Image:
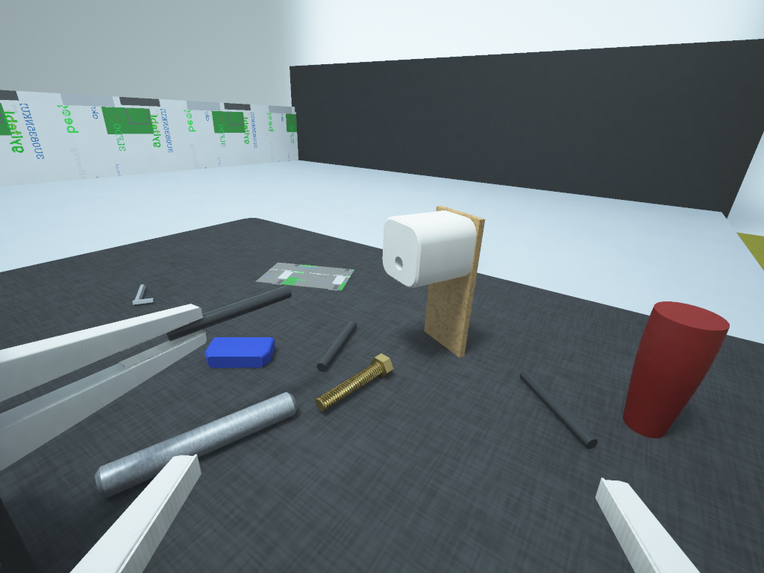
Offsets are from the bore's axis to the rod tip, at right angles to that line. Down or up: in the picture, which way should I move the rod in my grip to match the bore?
up
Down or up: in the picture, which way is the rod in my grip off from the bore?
down
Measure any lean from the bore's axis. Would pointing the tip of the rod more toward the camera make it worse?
No
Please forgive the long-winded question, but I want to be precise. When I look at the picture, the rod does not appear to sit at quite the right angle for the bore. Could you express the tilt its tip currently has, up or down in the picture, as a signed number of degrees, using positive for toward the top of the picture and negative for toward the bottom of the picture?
+8°
